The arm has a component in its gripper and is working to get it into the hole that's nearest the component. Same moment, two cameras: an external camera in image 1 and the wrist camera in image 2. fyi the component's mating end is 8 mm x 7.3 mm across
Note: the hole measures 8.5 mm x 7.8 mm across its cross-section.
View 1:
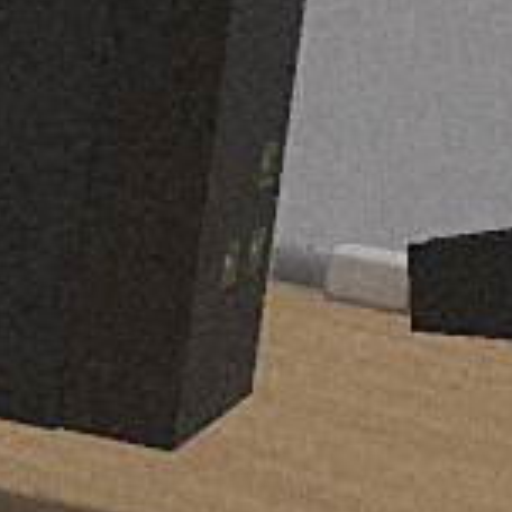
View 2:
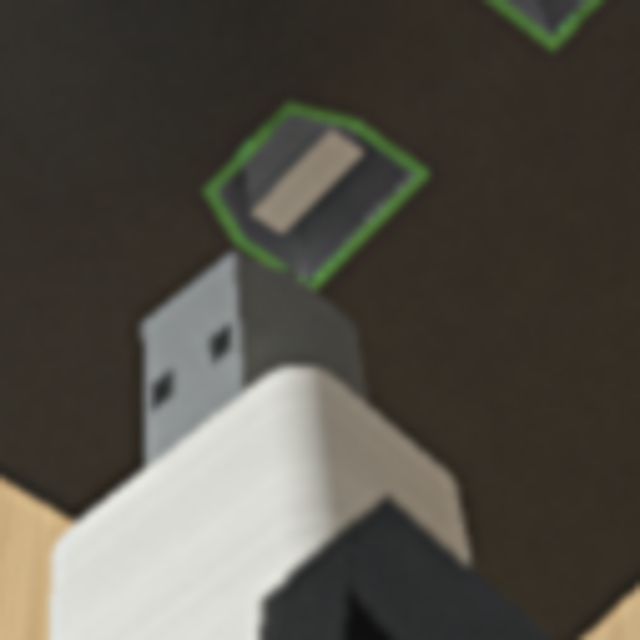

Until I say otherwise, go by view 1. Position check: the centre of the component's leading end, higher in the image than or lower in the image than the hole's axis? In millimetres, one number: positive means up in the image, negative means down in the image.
2.6

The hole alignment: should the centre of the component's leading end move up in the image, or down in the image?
Down

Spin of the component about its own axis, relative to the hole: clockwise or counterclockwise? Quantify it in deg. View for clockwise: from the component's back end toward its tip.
Clockwise, 6.3°

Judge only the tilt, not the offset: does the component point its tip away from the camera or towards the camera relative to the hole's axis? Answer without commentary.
Away

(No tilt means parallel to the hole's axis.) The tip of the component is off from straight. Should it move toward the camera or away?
toward

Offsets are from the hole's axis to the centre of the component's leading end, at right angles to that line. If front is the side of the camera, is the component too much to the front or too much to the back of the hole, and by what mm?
Too much to the front, 3.6 mm.

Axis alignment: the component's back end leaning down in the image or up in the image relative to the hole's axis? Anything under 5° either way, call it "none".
none

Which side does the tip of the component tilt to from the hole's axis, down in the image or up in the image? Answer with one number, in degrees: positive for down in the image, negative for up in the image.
-0.4

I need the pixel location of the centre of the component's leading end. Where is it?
[280, 260]

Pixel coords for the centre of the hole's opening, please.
[230, 263]

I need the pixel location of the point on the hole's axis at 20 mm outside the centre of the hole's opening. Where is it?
[325, 282]

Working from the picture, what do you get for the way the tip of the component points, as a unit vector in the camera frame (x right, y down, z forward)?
[-0.95, -0.18, 0.26]

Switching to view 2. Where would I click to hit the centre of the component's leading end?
[241, 328]

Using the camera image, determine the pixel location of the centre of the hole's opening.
[308, 190]

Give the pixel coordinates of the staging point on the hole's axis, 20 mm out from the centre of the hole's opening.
[359, 453]

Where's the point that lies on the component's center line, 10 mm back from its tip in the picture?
[252, 482]

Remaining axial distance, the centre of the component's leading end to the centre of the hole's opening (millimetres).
10.9 mm

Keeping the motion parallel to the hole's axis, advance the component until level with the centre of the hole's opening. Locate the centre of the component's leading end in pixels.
[224, 196]

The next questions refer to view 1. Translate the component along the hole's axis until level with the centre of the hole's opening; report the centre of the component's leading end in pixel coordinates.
[228, 250]

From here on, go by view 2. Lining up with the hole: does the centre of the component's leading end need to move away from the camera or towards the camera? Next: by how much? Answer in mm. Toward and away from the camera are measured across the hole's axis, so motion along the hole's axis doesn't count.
Away, 0.6 mm

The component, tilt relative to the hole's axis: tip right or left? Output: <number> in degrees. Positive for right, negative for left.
2.1

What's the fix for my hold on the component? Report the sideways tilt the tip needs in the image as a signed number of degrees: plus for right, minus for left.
-2.1°
